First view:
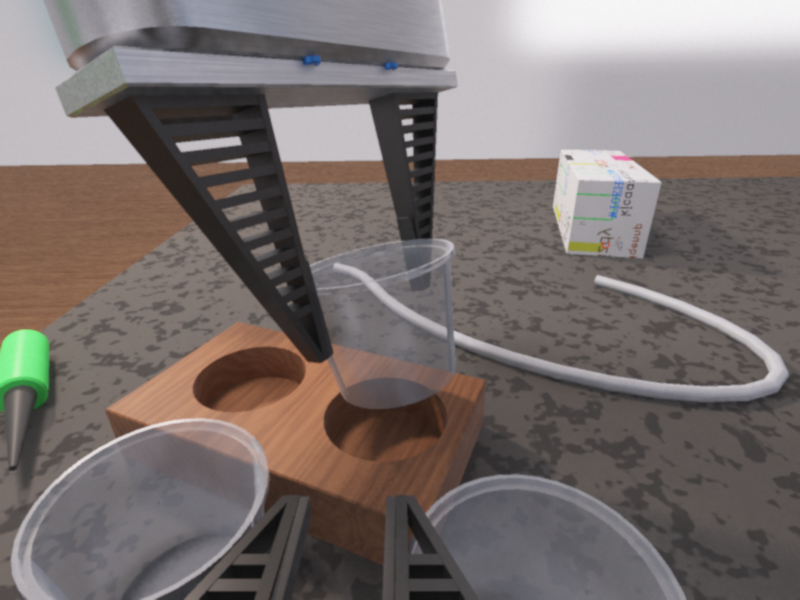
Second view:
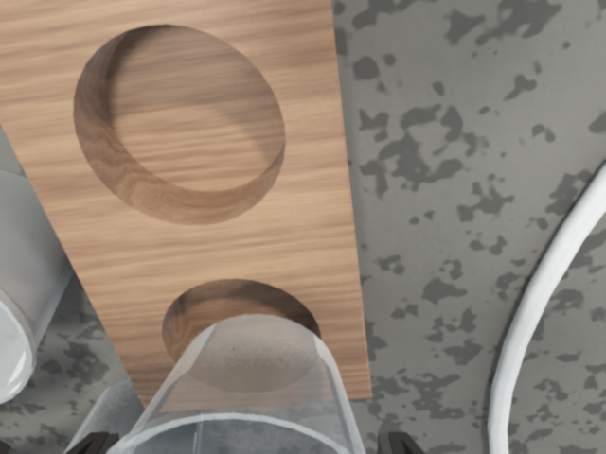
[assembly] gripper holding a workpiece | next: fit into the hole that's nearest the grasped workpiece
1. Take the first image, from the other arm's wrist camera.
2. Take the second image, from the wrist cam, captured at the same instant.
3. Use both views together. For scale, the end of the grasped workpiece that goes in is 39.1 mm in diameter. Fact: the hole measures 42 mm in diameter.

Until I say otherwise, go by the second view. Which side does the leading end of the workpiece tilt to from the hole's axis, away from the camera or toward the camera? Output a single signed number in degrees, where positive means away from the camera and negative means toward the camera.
14
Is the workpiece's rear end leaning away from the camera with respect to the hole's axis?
no
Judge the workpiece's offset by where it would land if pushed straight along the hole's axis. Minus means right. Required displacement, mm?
6.0 mm
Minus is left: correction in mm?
-6.0 mm
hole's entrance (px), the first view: (385, 414)
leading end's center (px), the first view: (397, 376)
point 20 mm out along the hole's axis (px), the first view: (383, 365)
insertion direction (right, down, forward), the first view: [0.01, 0.89, 0.45]
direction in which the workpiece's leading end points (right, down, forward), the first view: [0.20, 0.93, 0.30]
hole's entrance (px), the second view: (241, 341)
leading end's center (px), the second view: (258, 385)
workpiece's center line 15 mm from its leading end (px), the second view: (252, 430)
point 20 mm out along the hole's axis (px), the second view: (229, 406)
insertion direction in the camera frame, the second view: [0.03, -0.54, 0.84]
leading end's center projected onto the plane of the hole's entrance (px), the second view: (264, 345)
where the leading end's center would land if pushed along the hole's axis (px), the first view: (398, 406)
